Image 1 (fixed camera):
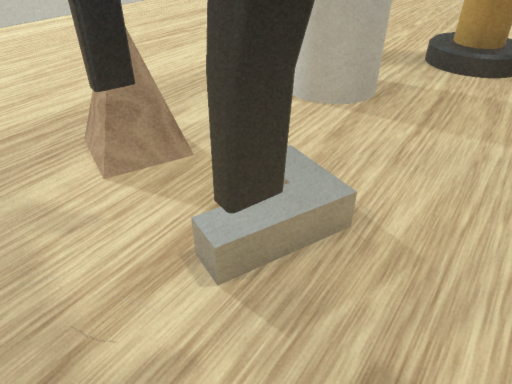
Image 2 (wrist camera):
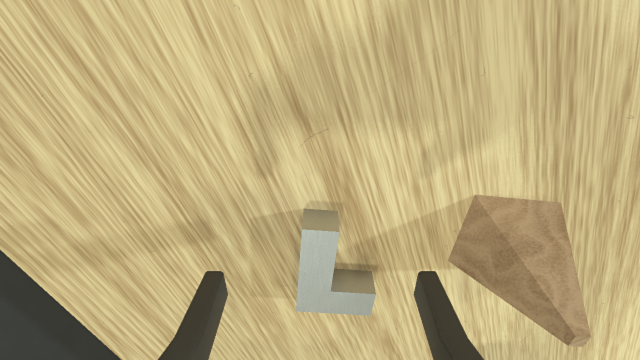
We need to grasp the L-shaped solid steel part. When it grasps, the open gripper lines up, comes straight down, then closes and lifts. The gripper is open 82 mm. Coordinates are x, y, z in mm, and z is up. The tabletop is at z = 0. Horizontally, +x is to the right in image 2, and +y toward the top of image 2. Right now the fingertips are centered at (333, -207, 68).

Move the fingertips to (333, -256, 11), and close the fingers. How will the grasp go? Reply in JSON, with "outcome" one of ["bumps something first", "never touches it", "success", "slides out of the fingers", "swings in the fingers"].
{"outcome": "success"}

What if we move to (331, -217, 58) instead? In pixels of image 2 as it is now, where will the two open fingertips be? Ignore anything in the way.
(228, 282) and (401, 282)
